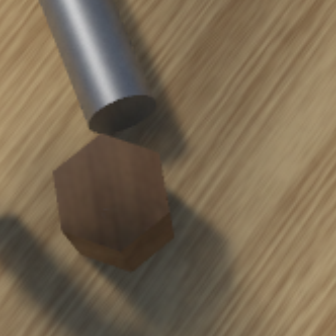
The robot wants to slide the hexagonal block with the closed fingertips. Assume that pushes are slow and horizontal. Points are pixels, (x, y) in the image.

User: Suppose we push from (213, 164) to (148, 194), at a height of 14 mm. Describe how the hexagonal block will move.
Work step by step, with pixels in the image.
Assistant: In the image, it goes mostly left.
The center of mass is at (117, 206).
The push's line passes through the center of mass.
Pushing left, through the center of mass, slides it with almost no turn.
Answer: It slides along with almost no turn.
